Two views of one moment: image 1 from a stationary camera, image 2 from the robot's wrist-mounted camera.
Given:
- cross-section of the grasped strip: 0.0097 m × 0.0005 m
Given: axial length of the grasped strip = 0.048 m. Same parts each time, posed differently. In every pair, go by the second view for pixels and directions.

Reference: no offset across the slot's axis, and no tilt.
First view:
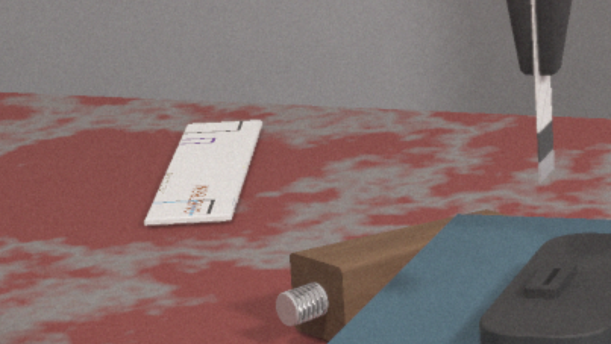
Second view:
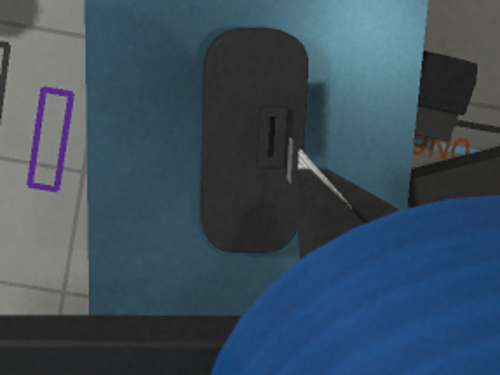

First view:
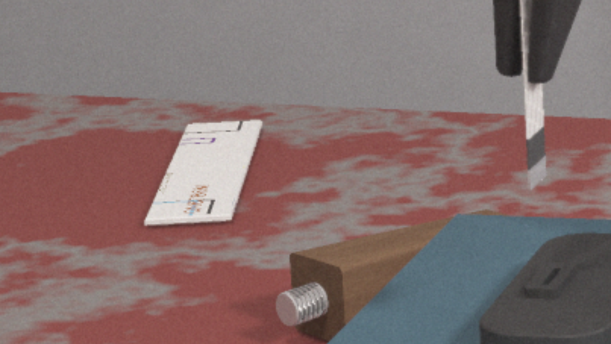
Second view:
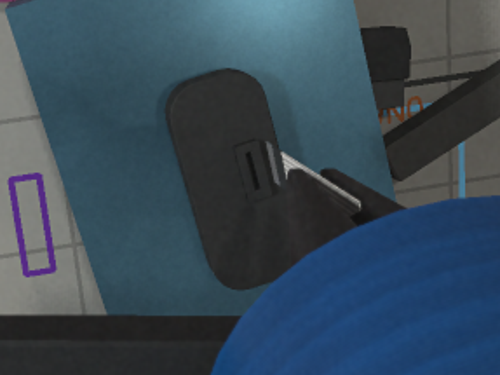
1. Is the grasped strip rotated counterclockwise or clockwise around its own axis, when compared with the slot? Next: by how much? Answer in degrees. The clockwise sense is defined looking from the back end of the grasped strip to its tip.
Clockwise, 2°

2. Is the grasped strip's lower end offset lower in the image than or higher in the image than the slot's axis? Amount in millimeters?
Higher, 8 mm

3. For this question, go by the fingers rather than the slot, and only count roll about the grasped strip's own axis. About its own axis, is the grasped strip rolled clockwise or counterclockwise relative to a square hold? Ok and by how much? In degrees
Counterclockwise, 14°

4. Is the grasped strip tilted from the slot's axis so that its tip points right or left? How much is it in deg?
0°
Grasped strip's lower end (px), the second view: [271, 162]
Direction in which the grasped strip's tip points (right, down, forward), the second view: [-0.12, -0.21, 0.97]
